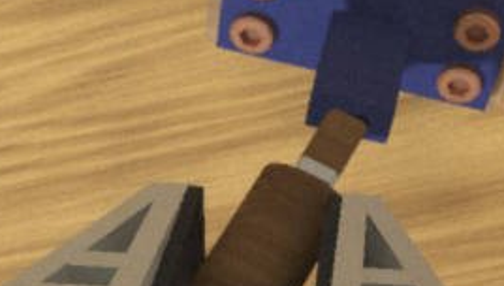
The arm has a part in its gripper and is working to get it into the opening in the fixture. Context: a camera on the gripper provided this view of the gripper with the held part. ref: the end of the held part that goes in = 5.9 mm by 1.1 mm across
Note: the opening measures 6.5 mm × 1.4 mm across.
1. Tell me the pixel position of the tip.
(349, 117)

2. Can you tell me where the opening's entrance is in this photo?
(349, 117)

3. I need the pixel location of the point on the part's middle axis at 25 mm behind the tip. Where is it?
(264, 256)

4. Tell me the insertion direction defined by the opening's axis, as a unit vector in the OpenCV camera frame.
[0.14, -0.75, 0.65]

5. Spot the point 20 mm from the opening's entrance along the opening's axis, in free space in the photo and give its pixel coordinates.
(327, 217)

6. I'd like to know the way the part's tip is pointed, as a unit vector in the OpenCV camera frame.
[0.42, -0.77, 0.49]

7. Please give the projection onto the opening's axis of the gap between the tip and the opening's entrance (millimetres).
6 mm

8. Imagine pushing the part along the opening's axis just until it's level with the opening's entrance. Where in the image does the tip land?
(355, 89)

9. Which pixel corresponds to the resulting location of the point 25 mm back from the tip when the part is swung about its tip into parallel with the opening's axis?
(319, 251)

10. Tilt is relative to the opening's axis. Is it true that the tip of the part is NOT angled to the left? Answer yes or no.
yes

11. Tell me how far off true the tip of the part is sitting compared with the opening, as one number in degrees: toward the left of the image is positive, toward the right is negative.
-15°

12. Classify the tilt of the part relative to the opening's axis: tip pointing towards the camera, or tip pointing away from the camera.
Towards

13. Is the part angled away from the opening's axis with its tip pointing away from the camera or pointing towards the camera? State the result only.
Towards

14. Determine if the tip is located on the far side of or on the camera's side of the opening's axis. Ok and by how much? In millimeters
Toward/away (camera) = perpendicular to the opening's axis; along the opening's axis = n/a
Camera's side, 5 mm
